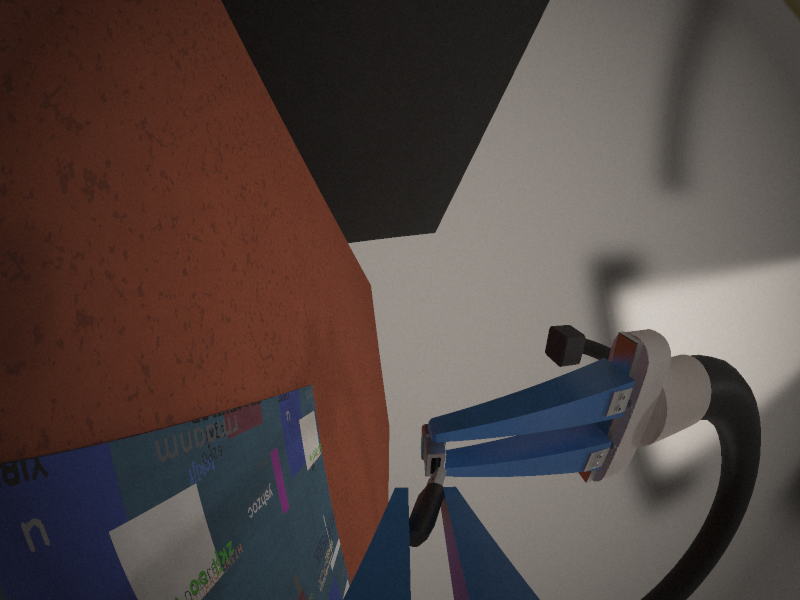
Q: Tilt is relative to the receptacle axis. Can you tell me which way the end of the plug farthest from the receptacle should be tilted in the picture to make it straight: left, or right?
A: Right

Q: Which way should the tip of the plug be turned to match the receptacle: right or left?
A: Left

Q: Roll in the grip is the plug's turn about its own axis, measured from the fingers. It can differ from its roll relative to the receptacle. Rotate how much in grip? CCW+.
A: +21°

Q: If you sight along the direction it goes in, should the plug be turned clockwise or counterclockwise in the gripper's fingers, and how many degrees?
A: Counterclockwise, 21 degrees

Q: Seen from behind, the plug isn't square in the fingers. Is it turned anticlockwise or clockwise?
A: clockwise

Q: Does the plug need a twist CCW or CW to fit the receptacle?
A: It needs a 22° twist CCW.

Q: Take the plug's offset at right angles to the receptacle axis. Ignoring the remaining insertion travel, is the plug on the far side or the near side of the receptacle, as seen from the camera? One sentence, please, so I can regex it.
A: It is on the near side.

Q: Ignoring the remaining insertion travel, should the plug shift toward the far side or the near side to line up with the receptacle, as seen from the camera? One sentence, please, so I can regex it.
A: It should shift toward the far side.
